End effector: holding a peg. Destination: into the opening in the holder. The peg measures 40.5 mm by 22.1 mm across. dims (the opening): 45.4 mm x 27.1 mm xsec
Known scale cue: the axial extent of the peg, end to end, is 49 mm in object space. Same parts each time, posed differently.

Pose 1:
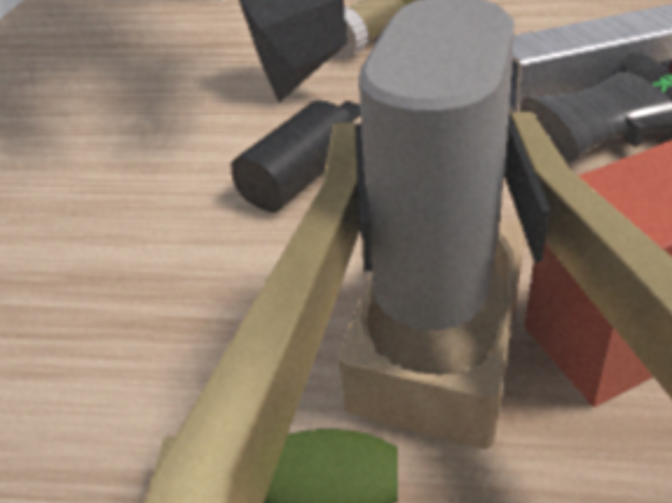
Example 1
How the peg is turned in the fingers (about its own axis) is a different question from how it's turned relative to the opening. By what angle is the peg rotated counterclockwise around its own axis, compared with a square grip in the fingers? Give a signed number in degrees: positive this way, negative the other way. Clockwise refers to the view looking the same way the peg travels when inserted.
-19
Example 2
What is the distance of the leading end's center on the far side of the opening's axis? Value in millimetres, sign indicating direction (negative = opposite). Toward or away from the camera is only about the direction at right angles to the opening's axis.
-2.2
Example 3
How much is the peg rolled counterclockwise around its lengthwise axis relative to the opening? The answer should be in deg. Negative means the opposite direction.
0
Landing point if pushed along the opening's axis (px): [438, 291]

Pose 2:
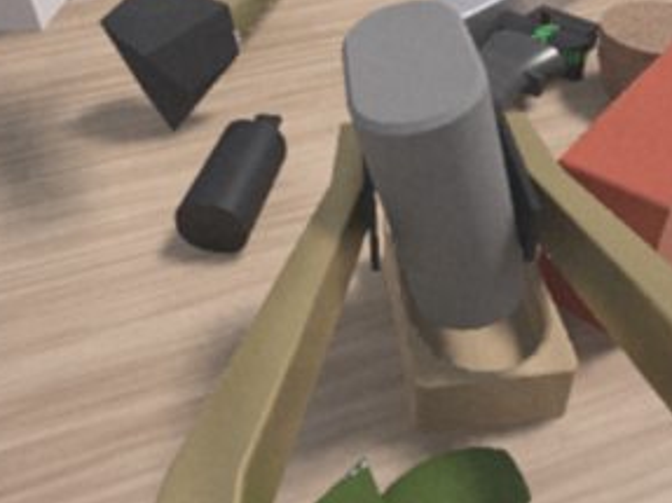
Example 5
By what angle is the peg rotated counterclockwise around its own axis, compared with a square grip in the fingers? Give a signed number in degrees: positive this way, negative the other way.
2
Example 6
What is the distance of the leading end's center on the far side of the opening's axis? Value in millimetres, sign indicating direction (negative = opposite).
-1.9
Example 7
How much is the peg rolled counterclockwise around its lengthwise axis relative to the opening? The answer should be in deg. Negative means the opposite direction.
-2
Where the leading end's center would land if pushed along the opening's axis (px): [458, 281]

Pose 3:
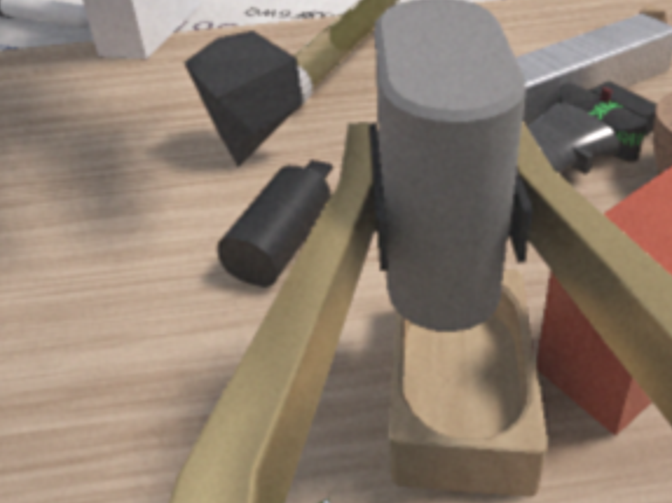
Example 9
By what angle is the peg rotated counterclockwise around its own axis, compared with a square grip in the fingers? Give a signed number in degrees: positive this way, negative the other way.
0
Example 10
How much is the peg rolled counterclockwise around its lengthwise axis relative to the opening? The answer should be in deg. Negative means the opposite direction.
7
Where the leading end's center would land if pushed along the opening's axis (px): [434, 343]

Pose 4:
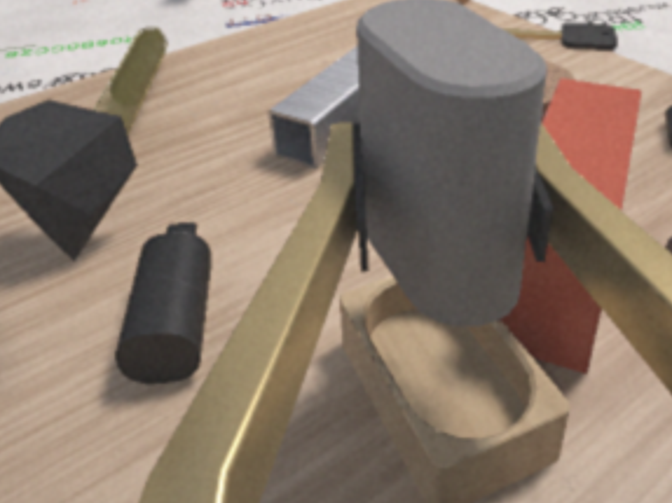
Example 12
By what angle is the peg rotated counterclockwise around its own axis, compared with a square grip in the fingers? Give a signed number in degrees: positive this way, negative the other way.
22
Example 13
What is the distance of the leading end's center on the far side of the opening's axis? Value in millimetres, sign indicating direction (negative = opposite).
1.1
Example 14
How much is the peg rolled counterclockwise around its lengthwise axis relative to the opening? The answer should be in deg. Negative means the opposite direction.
0
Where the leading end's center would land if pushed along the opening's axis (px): [434, 341]

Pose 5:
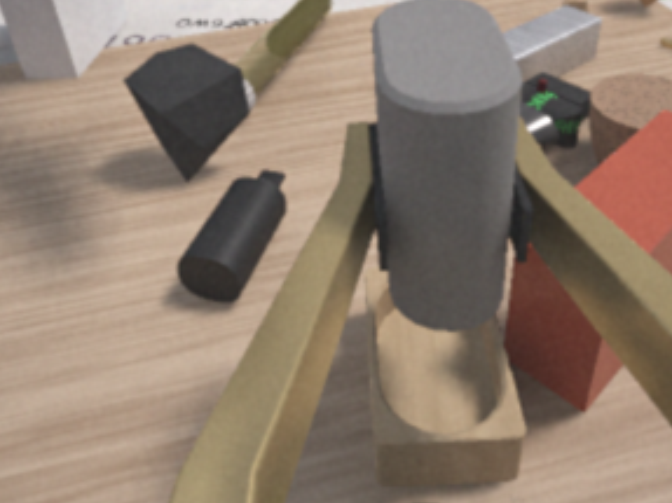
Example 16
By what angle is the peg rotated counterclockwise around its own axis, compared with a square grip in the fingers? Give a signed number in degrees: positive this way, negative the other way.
0
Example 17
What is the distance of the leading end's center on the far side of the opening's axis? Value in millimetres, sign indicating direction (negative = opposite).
-2.6
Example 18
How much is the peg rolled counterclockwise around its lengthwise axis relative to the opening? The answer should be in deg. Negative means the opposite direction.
0
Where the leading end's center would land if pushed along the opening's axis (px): [436, 349]

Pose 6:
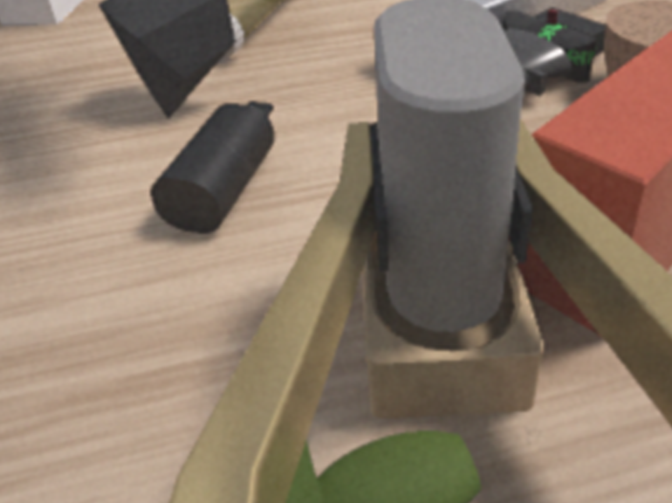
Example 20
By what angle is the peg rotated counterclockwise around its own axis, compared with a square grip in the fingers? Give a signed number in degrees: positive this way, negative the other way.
0
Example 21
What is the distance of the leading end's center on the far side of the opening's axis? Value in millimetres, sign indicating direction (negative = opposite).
0.0
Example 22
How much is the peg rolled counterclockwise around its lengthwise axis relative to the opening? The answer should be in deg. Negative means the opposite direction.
0
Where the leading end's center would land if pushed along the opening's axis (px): [437, 257]

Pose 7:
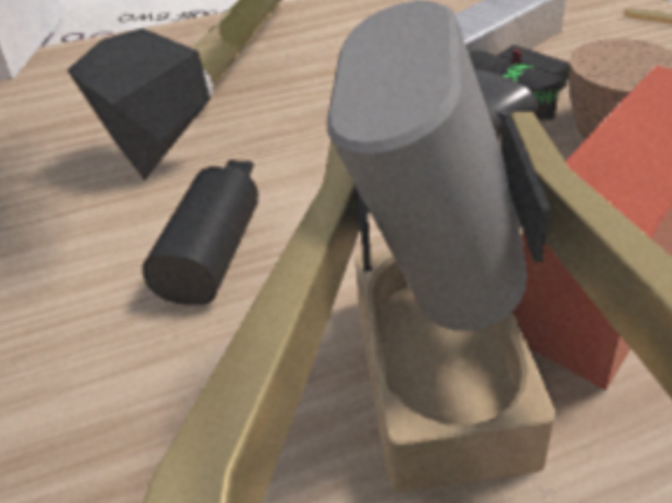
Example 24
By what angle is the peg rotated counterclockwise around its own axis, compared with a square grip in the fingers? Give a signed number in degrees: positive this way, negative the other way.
-8
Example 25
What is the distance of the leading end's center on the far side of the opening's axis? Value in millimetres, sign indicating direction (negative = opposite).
7.9
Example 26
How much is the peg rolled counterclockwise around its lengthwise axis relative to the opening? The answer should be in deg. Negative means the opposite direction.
-14
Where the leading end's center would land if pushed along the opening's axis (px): [466, 298]

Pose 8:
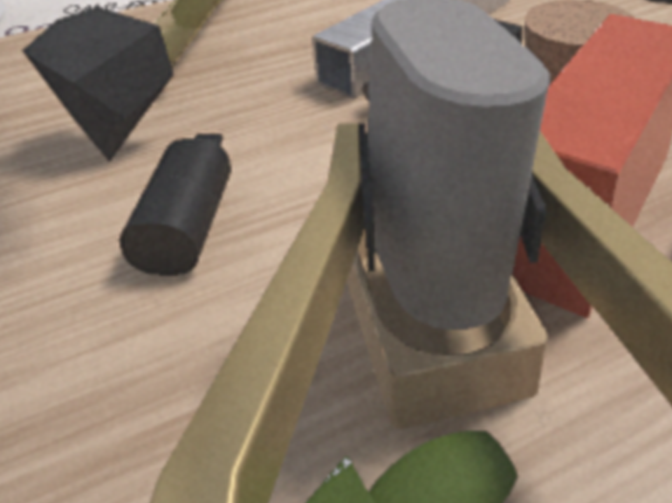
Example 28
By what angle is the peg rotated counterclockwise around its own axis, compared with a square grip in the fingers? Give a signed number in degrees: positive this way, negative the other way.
14
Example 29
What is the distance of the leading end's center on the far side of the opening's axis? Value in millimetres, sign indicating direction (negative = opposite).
-3.9
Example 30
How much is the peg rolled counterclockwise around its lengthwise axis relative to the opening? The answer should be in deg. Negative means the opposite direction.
2
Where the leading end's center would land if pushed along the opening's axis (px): [431, 279]
